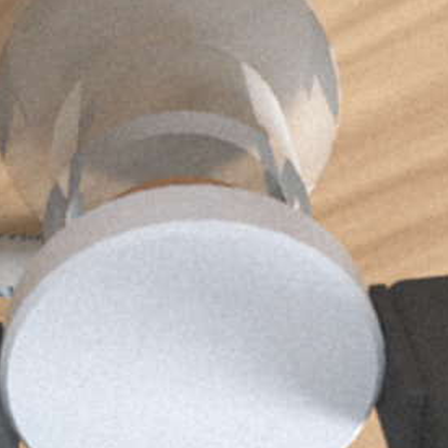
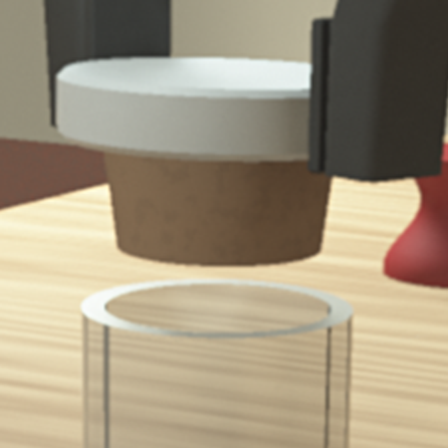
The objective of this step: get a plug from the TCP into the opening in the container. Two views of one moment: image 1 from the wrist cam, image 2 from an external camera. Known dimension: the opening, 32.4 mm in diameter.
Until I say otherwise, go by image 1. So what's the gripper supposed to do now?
It's lined up and straight, so guide it straight in.
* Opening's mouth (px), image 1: (177, 235)
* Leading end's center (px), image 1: (180, 269)
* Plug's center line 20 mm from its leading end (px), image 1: (189, 363)
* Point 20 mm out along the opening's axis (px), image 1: (185, 319)
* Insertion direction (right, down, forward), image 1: [-0.03, -0.61, 0.79]
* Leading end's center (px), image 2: (219, 247)
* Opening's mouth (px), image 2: (218, 306)
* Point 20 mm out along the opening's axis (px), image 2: (220, 168)
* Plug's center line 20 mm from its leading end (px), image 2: (221, 106)
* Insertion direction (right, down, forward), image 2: [-0.04, 0.97, 0.22]
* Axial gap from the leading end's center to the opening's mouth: 8.7 mm
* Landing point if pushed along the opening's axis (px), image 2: (219, 306)
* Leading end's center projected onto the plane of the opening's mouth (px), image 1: (177, 235)
